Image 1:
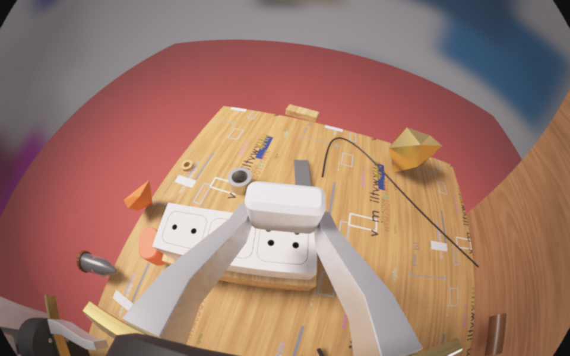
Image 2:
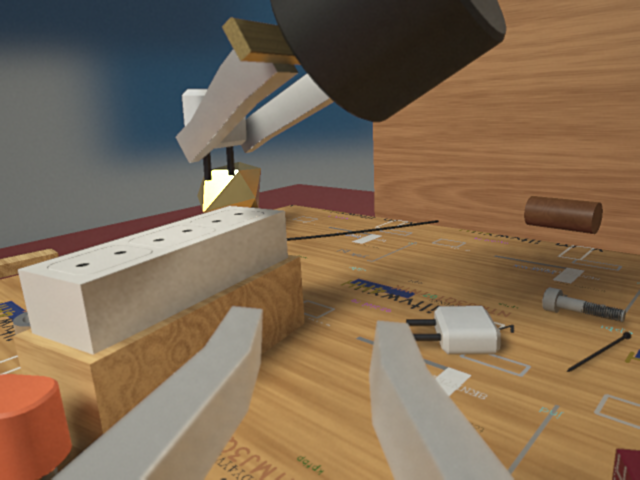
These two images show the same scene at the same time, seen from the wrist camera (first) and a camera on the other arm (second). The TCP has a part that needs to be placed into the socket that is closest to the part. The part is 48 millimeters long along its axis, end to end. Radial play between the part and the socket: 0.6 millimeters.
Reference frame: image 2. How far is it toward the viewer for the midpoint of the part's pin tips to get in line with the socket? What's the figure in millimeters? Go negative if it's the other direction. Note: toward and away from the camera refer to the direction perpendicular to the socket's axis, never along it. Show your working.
Image 2: lower end at (220, 178), socket at (227, 217)
Image 1: lower end at (282, 231), socket at (283, 244)
Let g be the gap along the axis, d the offset away from image 2's camera, and s the offset to the right in image 2
s ≈ -2.0 mm
In image 2 it looks 22.7 mm out along the axis: 0.98 g + 0.21 d = 22.7
In image 1 it looks -1.5 mm across the axis (right is positive): 0.71 d + 0.7 s = -1.5
Solving: g = 23.2 mm, d = -0.1 mm
Final answer: -0.1
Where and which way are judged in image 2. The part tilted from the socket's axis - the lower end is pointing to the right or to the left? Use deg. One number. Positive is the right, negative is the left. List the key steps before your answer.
Lower end at (220, 178)
10 mm back along its center line: (219, 160)
If it were straight, that would be at (218, 160)
The difference has a component of 0.6 px to the right
At about 1.81 px/mm, that's 0.6 / 1.81 = 0.3 mm
Its top leans asin(0.3 / 10) = 2° that way, so its lower end points to the left
Final answer: -2
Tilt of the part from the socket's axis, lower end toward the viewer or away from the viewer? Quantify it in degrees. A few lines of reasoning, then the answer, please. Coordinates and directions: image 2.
If it were straight, the part would be seen about 82° from end-on
It's seen about 80° from end-on
Its top leans 82 - 80 = 2° toward the viewer, so its lower end points away from the viewer
Final answer: away, 2°
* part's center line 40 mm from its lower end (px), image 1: (285, 203)
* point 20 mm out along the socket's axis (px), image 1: (284, 234)
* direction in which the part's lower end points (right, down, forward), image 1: [-0.04, 0.57, 0.82]
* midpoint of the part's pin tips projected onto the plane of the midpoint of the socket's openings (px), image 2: (224, 217)
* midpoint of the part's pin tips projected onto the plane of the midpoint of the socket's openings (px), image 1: (281, 242)
